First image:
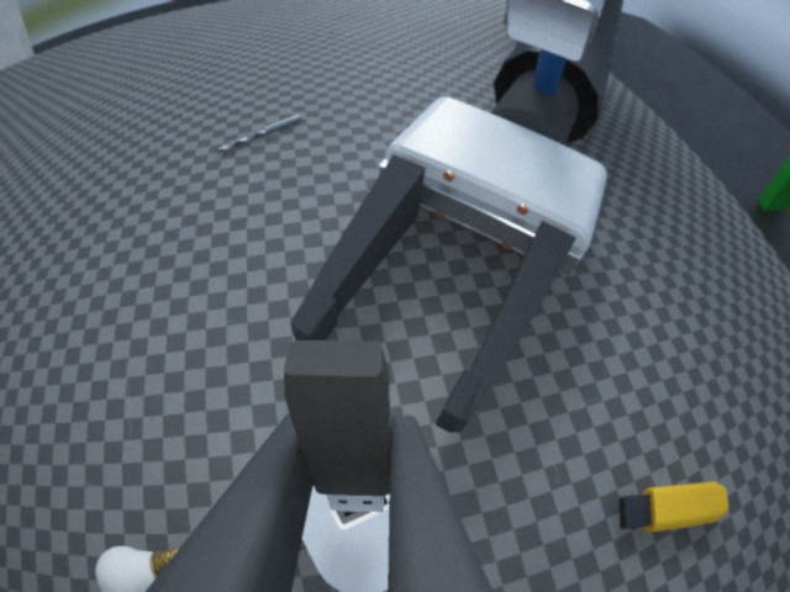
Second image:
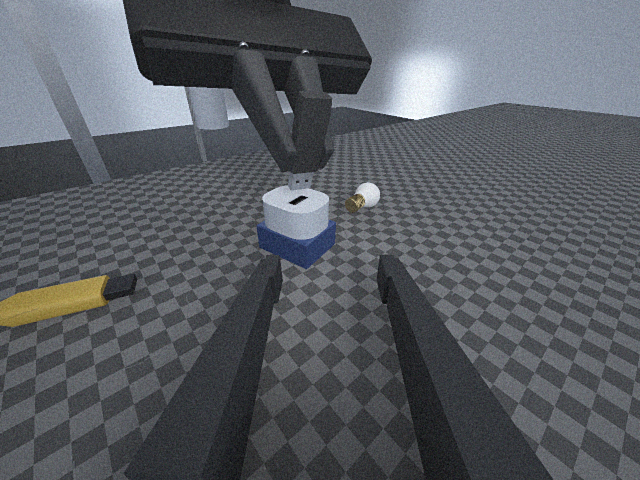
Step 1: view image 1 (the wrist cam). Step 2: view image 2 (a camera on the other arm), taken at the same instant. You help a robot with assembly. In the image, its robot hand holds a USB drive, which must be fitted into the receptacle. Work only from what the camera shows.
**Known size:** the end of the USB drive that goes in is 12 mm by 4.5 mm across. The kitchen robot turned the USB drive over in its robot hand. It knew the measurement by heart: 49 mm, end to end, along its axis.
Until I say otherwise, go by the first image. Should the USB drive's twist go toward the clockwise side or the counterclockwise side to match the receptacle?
counterclockwise
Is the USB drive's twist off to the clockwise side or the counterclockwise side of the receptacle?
clockwise
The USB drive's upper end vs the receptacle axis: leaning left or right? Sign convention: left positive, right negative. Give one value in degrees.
+3.7
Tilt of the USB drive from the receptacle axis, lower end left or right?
Right
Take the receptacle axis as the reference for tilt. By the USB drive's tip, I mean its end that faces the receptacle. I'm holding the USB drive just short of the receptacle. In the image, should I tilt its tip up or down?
Up
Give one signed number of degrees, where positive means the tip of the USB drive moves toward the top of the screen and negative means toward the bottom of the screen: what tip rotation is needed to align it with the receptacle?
16.8
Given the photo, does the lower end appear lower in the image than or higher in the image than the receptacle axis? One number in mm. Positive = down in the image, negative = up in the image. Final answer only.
+0.4
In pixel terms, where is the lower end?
(357, 503)
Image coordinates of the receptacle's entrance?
(361, 505)
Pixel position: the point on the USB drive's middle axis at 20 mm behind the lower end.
(350, 461)
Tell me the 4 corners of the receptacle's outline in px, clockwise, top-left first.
(333, 507), (379, 485), (389, 503), (342, 525)
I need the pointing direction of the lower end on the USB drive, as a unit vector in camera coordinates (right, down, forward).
[0.00, 0.79, 0.61]
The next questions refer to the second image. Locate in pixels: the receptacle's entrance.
(298, 200)
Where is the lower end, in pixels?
(299, 187)
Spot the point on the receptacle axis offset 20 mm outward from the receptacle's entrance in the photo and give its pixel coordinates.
(297, 165)
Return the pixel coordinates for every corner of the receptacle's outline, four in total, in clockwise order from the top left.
(287, 203), (301, 195), (308, 197), (295, 205)
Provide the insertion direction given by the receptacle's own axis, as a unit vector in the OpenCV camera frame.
[-0.01, 0.82, 0.57]
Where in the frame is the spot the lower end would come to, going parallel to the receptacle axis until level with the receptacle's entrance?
(299, 199)
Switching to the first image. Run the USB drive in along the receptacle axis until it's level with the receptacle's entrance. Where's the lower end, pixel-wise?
(358, 506)
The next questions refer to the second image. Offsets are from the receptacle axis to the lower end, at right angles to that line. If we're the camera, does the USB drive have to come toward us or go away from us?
toward us
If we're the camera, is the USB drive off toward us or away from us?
away from us
